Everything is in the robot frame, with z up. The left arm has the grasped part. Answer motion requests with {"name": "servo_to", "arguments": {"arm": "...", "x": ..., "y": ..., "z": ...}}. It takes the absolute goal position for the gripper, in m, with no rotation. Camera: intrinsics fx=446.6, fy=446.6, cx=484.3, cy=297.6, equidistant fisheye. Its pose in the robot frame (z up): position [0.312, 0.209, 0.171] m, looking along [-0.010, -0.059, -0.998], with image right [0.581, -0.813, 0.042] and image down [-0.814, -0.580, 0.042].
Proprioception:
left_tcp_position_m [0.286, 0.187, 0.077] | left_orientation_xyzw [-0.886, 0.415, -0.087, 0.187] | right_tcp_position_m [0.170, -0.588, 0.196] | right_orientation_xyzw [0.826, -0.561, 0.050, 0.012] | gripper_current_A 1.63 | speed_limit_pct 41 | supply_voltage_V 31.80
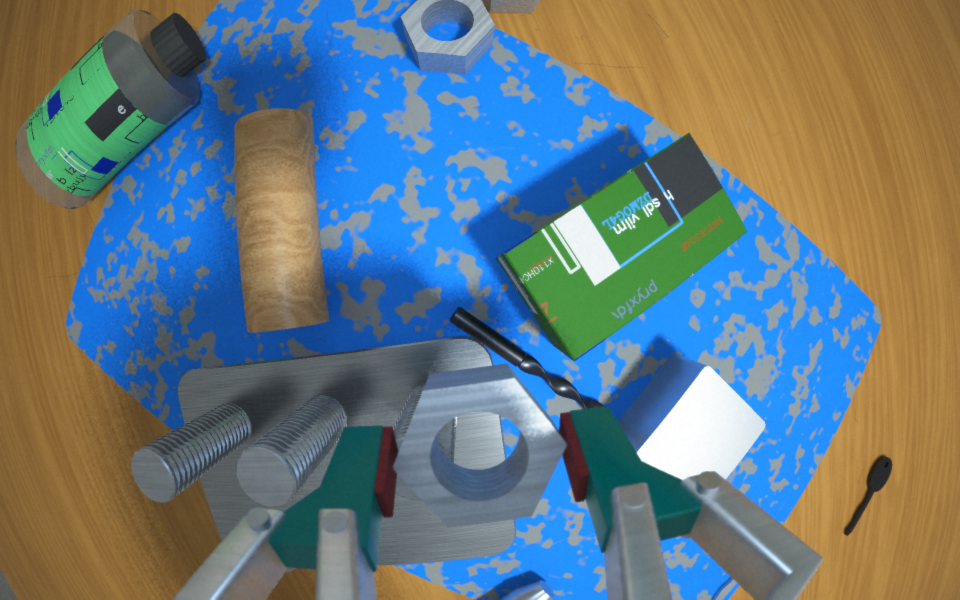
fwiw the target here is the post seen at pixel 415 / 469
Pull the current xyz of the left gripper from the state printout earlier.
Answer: [0.286, 0.187, 0.077]

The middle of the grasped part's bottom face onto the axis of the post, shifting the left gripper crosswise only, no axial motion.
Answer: {"name": "servo_to", "arguments": {"arm": "left", "x": 0.267, "y": 0.193, "z": 0.077}}

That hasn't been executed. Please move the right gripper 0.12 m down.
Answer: {"name": "servo_to", "arguments": {"arm": "right", "x": 0.170, "y": -0.588, "z": 0.076}}
